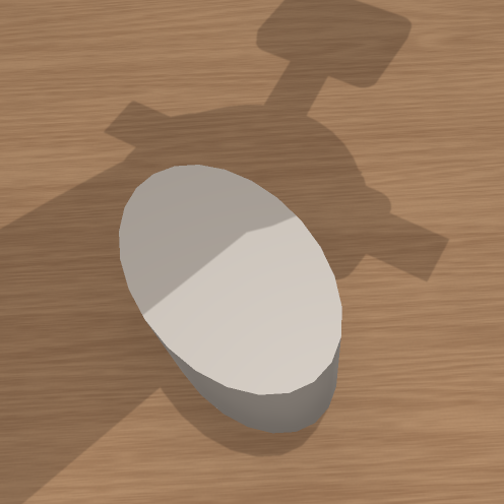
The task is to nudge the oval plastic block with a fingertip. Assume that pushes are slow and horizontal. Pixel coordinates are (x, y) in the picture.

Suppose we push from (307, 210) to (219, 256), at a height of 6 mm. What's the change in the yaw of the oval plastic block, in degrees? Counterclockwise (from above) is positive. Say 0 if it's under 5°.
27
